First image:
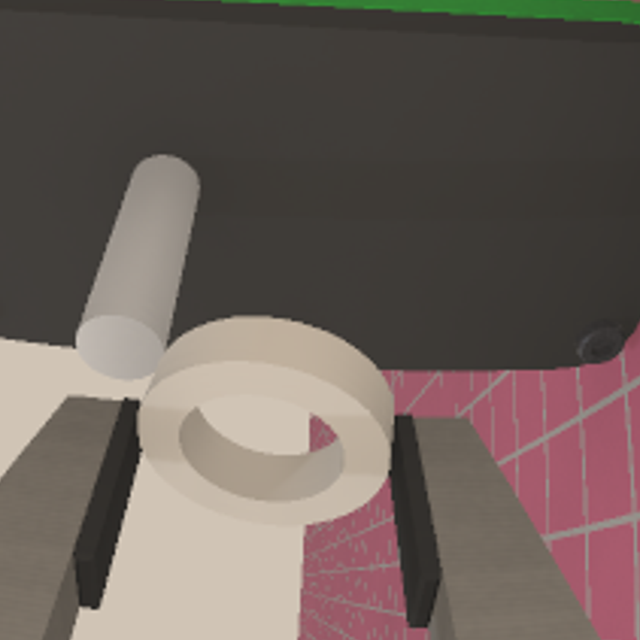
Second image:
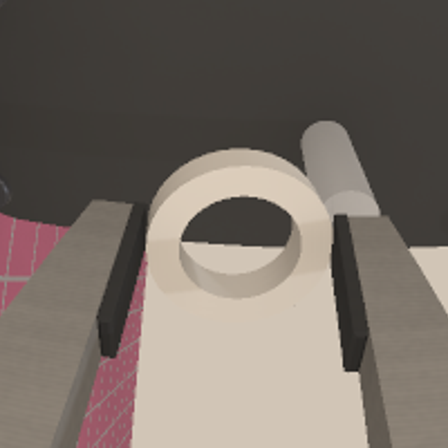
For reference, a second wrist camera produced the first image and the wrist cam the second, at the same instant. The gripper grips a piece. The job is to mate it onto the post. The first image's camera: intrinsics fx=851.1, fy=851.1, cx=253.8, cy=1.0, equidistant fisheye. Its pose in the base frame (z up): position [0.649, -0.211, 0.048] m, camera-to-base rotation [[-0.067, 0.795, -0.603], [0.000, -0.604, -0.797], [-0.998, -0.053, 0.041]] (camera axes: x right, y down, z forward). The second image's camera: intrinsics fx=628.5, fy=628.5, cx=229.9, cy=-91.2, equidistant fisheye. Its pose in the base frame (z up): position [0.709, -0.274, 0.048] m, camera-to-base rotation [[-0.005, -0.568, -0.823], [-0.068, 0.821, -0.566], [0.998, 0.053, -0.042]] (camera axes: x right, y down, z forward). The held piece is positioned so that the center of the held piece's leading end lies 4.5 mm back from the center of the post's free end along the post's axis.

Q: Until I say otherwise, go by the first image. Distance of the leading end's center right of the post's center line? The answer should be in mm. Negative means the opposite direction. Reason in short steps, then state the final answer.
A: Leading end at (272, 404), post at (119, 348)
Gap along the axis ≈ 4.5 mm
Pushed straight on, it lands at (274, 367)
Its miss has a component of 156.8 px right
Scale that way ≈ 11.89 px/mm
Offset = 156.8 / 11.89 = 13.2 mm
Answer: 13.2

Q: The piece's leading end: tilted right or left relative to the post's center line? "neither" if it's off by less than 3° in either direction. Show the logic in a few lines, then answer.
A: Leading end at (272, 404)
10 mm back along its center line: (248, 499)
If it were straight, that would be at (267, 500)
The difference has a component of 18.2 px left
At about 13.97 px/mm, that's 18.2 / 13.97 = 1.3 mm
Its rear end leans asin(1.3 / 10) = 7° that way, so its leading end points right
Answer: right

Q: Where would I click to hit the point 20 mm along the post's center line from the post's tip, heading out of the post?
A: (67, 536)

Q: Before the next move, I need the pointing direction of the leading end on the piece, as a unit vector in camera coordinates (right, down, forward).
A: [0.19, -0.33, 0.93]

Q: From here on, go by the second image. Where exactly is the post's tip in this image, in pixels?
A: (348, 219)

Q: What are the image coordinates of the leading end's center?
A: (235, 227)

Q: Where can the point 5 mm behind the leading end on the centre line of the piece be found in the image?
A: (240, 248)

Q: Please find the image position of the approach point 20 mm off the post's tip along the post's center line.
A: (376, 313)

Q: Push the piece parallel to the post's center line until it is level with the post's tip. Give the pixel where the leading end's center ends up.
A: (237, 210)
